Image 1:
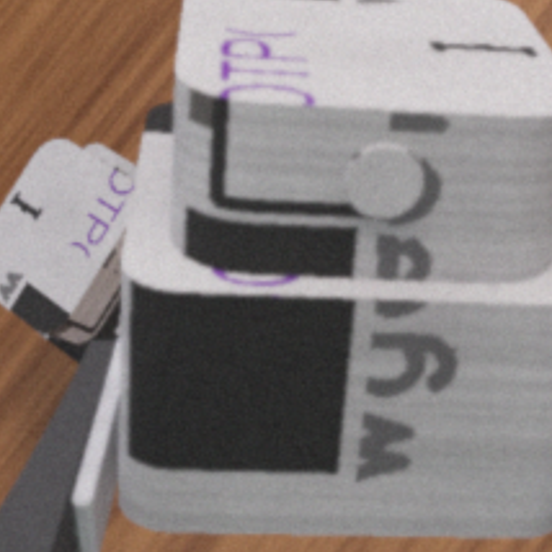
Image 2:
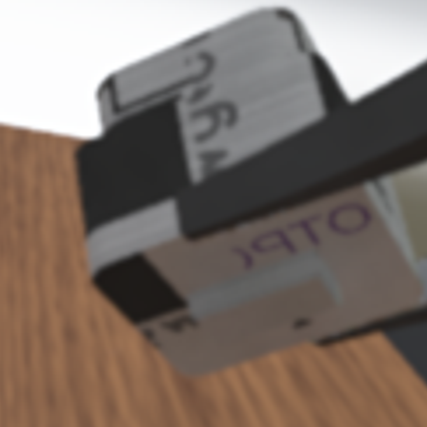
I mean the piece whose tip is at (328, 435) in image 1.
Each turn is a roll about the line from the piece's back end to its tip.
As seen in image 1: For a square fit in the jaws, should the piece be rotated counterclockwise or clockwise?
clockwise
